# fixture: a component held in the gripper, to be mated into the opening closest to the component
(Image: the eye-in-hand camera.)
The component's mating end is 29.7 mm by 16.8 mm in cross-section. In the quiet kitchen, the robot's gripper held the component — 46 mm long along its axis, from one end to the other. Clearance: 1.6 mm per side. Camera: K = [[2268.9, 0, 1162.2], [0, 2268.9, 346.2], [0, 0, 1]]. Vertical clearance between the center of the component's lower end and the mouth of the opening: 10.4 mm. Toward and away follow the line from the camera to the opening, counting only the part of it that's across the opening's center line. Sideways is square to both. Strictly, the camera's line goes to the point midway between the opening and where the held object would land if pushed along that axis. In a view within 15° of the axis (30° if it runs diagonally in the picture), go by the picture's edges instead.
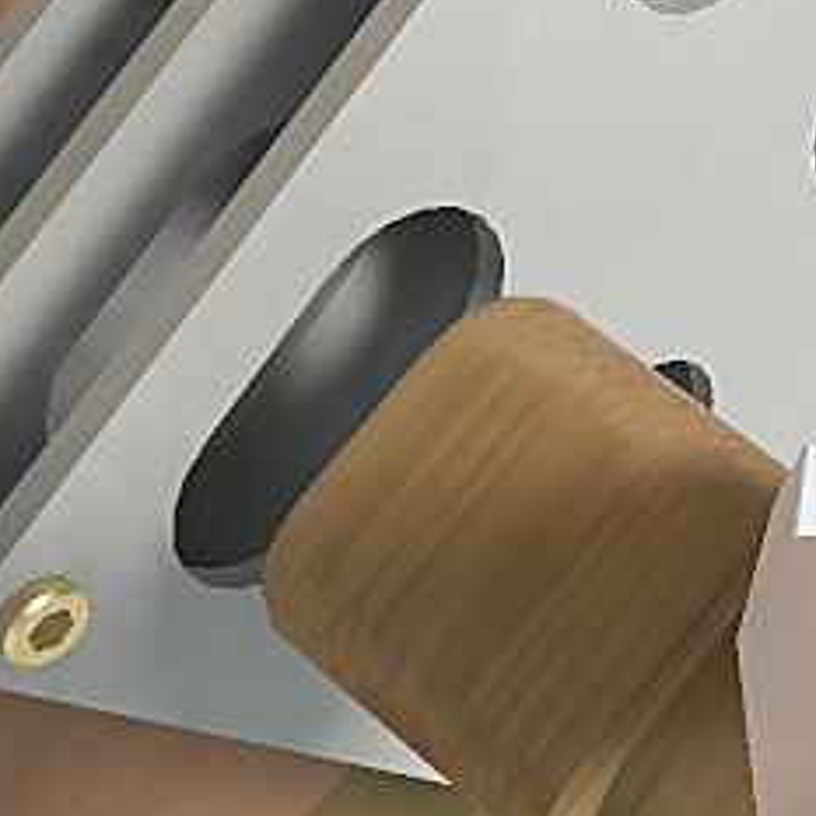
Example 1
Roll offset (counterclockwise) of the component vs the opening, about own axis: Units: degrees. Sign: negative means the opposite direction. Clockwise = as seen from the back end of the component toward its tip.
-5

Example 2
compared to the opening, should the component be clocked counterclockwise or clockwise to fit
counterclockwise

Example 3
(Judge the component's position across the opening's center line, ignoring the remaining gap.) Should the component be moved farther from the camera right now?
Yes

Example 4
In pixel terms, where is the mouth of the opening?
(346, 399)

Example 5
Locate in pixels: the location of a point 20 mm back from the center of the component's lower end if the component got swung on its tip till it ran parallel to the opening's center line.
(623, 614)

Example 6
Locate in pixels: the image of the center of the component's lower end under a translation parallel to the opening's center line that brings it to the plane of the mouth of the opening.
(319, 387)

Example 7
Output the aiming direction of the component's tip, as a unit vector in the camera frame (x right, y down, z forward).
[-0.78, -0.52, 0.35]

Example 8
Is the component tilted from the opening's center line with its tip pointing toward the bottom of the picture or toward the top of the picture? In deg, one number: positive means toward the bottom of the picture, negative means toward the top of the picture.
-2

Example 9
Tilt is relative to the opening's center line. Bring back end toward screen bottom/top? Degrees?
Toward screen top, 2°

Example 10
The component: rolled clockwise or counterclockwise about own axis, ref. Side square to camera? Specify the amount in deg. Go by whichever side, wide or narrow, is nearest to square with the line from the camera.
3 deg counterclockwise

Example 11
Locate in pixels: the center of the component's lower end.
(418, 461)
